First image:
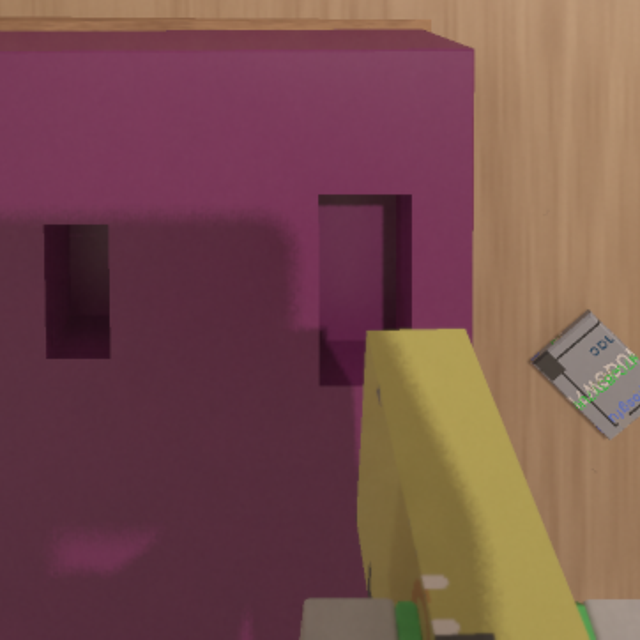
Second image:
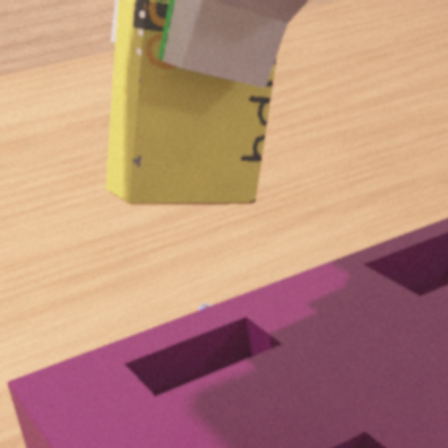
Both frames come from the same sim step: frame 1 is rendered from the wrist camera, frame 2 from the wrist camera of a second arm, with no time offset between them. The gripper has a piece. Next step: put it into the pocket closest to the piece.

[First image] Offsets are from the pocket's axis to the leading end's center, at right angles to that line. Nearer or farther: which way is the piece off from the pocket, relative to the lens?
Nearer

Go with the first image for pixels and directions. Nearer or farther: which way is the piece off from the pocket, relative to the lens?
Nearer

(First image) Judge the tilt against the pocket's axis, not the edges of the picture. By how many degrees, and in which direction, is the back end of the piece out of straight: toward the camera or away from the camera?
15°, away from the camera

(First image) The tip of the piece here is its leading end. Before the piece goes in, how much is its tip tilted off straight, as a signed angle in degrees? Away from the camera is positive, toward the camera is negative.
-15°
